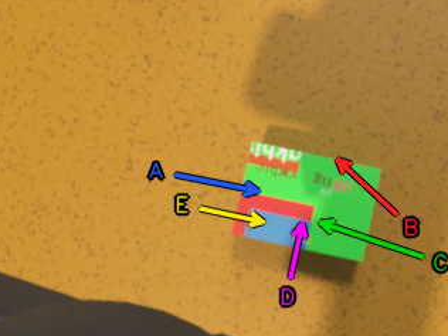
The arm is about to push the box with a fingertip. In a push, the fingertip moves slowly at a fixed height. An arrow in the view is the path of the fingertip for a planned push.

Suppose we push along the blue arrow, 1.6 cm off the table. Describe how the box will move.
It slides along with almost no turn.
